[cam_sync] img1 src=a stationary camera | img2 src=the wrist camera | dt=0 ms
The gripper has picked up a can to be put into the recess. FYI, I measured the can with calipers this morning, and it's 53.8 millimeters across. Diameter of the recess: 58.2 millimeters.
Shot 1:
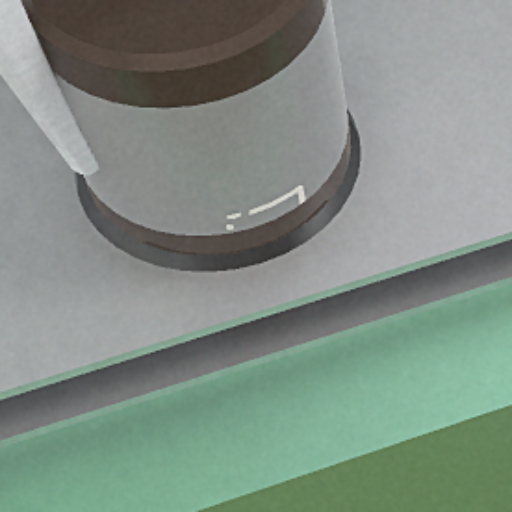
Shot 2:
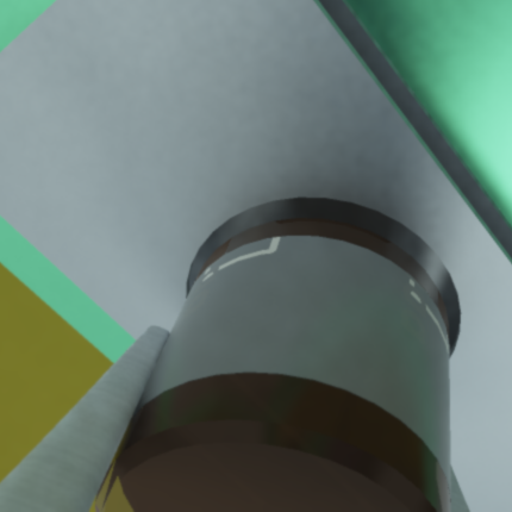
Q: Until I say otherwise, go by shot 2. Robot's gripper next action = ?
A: It's lined up and straight, so push it straight in.
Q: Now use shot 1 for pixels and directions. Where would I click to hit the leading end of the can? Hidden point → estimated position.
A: (220, 156)
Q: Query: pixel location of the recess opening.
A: (219, 158)
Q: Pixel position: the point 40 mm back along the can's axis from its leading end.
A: (182, 9)
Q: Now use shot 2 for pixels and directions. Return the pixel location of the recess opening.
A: (320, 316)
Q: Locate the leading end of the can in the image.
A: (319, 321)
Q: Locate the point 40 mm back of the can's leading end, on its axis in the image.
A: (284, 480)
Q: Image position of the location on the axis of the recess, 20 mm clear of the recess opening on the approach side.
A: (306, 385)
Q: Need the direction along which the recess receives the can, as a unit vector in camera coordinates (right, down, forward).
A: [0.12, -0.54, 0.84]
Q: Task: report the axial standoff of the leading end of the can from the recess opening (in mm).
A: 1 mm
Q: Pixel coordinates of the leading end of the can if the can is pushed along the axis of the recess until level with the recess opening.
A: (319, 318)
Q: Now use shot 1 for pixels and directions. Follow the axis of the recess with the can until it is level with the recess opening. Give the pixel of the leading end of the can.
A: (221, 160)
